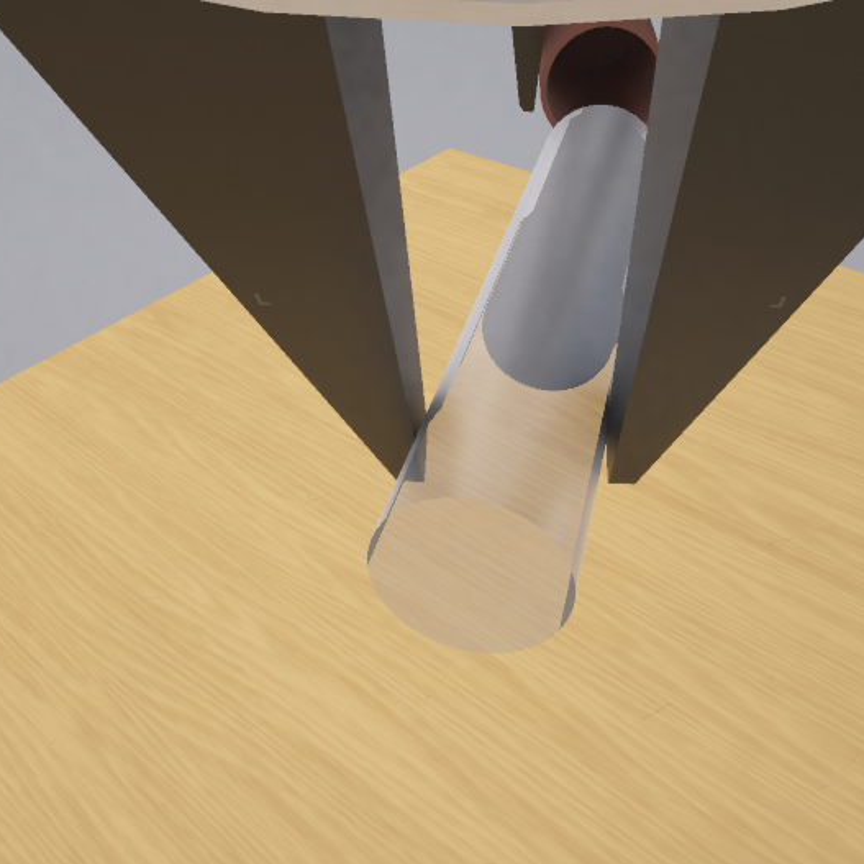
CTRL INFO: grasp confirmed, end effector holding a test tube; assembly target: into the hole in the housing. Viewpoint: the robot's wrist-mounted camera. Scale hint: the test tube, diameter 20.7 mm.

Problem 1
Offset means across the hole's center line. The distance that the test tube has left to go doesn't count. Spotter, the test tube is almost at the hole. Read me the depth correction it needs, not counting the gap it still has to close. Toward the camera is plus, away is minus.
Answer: +5 mm

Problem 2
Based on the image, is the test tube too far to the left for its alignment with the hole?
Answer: Yes

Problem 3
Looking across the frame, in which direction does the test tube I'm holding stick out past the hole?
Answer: To the left.

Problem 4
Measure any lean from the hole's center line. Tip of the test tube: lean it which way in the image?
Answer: Left
